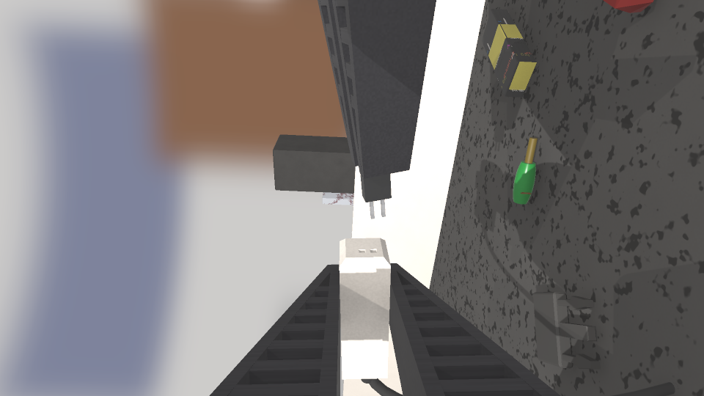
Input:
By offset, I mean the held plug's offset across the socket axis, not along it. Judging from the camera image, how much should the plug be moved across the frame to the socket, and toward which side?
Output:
3 mm toward the left
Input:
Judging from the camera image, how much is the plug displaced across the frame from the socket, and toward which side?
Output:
3 mm toward the right
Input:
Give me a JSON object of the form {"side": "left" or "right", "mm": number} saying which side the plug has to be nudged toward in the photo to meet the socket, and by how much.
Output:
{"side": "left", "mm": 3}
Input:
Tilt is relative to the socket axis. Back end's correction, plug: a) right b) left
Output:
a
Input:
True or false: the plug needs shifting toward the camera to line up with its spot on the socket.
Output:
True
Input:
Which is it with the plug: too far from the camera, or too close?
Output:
Too far from the camera, 4 mm.
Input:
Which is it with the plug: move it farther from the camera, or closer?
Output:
Move it closer to the camera, 4 mm.
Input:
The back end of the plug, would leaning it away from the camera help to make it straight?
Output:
Yes
